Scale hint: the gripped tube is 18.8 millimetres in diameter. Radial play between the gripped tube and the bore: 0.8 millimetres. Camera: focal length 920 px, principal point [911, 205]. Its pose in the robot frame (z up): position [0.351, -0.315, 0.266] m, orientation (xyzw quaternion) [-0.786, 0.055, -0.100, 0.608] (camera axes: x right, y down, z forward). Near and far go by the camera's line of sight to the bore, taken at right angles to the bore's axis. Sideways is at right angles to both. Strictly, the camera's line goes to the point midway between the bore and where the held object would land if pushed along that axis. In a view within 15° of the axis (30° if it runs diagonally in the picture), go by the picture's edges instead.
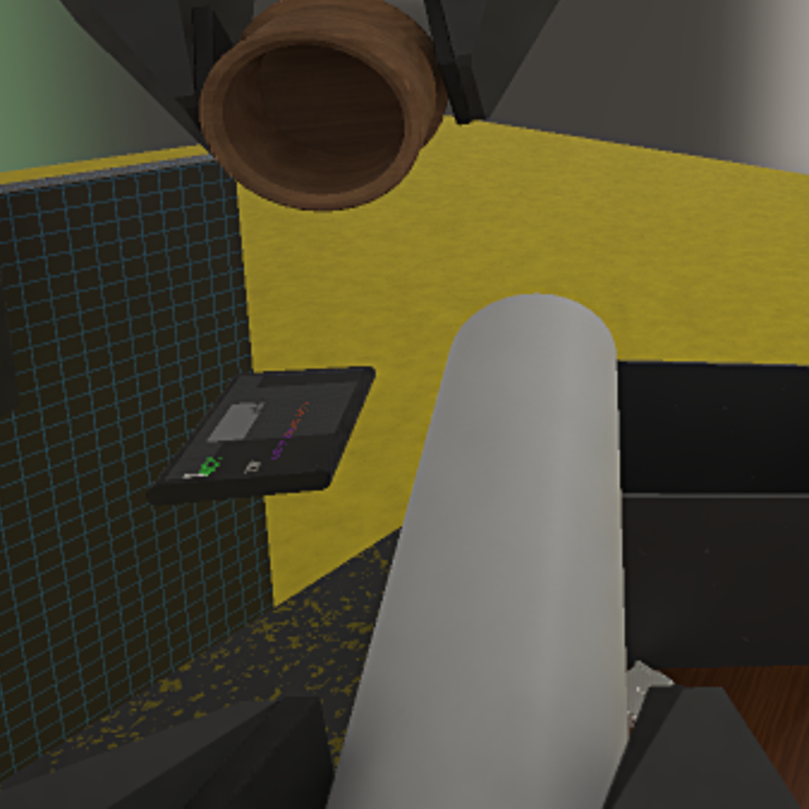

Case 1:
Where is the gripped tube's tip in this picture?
[534, 362]
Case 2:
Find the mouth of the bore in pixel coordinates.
[315, 123]
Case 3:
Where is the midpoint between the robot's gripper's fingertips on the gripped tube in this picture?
[501, 788]
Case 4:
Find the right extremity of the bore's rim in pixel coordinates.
[401, 145]
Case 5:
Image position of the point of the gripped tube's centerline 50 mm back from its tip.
[493, 729]
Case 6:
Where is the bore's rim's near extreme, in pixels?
[333, 50]
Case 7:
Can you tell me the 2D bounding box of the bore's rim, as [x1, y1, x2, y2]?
[220, 46, 403, 197]
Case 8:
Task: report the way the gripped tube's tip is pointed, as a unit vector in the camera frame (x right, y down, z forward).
[-0.30, -0.39, 0.87]
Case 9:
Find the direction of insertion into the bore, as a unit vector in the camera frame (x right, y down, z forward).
[-0.35, -0.36, 0.87]
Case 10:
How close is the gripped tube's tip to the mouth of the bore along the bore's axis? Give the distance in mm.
30 mm
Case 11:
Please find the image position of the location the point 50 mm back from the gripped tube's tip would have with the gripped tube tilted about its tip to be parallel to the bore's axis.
[532, 705]
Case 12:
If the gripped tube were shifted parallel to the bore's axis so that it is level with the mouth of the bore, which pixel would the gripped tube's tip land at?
[535, 261]
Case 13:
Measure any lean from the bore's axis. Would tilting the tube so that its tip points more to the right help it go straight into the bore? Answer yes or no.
no
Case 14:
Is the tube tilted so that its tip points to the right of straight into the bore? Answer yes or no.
yes
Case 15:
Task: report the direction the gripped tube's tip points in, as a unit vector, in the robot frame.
[-0.11, 0.98, 0.14]
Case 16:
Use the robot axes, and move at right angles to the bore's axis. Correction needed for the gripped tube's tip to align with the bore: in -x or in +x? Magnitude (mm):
-x, 26 mm
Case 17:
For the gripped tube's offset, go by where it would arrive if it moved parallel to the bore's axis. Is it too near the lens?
No
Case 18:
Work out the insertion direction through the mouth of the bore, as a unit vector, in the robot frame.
[-0.16, 0.98, 0.10]
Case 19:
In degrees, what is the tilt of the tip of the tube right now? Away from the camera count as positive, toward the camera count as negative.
-2.7°
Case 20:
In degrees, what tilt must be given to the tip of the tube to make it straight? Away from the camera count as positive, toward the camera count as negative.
+2.7°
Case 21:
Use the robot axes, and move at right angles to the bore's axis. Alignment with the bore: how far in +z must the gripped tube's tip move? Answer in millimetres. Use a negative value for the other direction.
20
